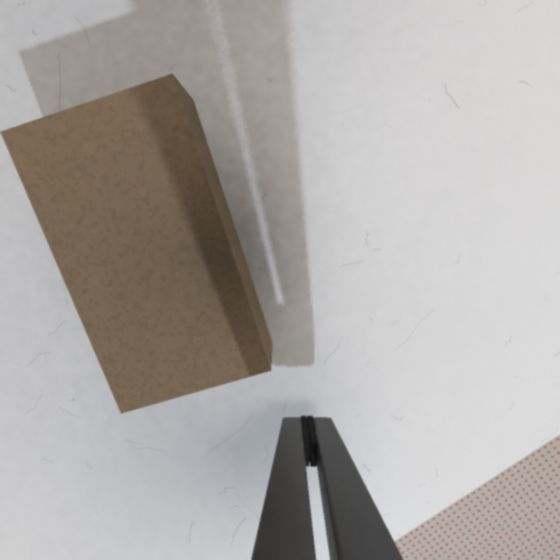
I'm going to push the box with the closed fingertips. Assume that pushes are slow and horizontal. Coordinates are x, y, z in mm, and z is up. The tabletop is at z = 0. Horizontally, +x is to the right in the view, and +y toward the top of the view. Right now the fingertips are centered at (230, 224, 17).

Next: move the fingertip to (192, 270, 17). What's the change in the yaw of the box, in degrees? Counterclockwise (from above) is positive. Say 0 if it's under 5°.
0
